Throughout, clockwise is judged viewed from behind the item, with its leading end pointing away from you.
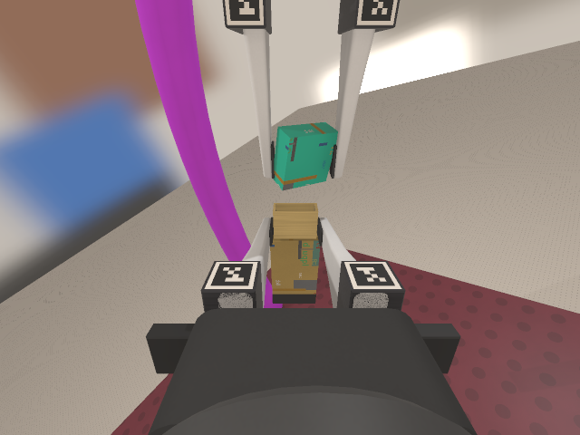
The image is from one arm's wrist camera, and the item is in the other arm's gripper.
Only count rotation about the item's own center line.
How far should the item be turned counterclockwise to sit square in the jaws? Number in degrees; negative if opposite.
-29
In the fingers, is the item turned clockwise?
no
